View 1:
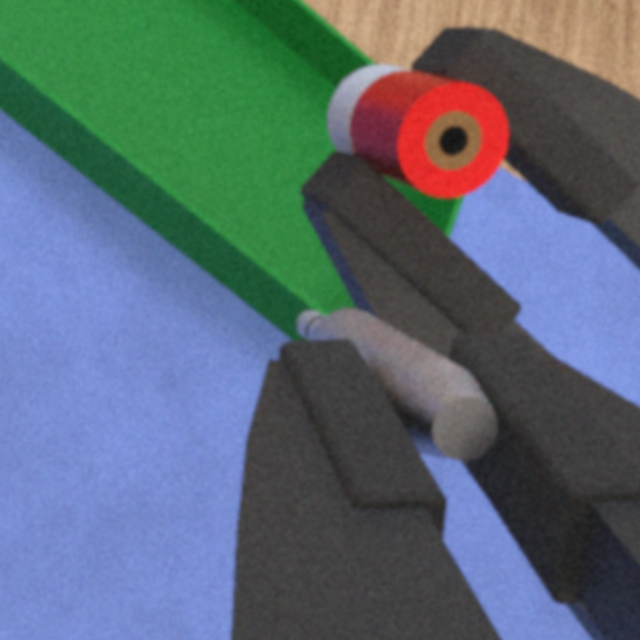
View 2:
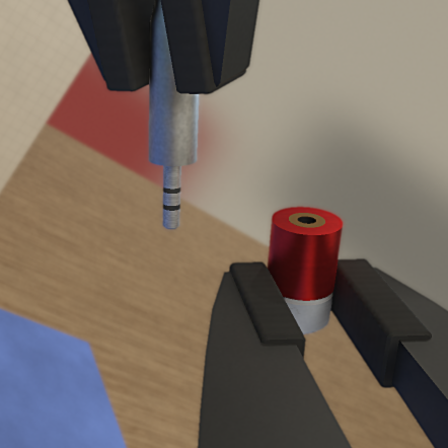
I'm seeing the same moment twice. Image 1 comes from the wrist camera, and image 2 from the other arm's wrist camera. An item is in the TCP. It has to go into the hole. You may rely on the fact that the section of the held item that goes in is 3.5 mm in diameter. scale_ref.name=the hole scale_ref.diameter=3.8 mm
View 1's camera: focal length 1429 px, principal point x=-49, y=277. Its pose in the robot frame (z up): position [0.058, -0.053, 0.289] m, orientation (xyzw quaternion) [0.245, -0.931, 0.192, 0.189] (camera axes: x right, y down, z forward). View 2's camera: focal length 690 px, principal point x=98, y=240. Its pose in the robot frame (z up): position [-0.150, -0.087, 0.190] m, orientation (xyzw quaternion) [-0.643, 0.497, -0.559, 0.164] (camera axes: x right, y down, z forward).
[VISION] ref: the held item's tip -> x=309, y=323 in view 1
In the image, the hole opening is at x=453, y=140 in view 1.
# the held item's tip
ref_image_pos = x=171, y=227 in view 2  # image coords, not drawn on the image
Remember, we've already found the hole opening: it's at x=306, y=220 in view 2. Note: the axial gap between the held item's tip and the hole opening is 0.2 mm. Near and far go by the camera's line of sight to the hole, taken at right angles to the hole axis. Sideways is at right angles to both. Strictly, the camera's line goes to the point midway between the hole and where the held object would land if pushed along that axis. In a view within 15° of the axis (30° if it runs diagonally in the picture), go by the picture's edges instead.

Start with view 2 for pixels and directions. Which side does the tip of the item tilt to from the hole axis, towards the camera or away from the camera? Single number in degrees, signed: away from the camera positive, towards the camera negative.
-5.0
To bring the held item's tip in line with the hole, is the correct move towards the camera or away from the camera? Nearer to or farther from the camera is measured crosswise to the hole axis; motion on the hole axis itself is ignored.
Away
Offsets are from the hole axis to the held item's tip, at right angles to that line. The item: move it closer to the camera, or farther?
Farther
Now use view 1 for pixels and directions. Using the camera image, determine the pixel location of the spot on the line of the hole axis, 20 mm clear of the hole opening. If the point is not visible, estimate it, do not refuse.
x=537, y=167
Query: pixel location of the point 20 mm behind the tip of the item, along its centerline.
x=364, y=360
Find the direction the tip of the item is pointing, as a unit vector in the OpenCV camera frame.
[-0.06, -0.18, 0.98]
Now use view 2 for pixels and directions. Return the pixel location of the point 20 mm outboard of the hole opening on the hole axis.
x=317, y=125
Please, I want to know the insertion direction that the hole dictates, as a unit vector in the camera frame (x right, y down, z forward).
[0.03, 0.90, 0.44]
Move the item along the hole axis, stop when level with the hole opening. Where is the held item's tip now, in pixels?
x=170, y=228
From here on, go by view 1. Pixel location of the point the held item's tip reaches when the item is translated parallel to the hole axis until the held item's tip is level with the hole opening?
x=308, y=322
